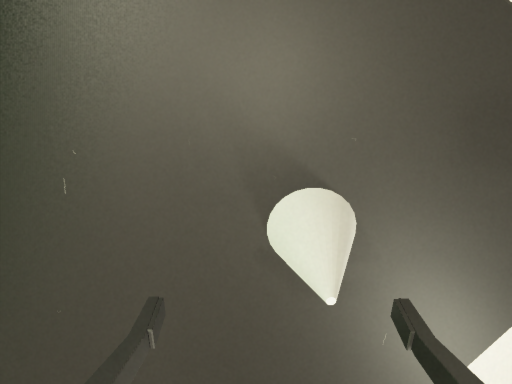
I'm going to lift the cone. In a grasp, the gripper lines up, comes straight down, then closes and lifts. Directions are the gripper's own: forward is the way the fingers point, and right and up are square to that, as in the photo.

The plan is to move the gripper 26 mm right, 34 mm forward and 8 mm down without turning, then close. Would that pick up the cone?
Yes
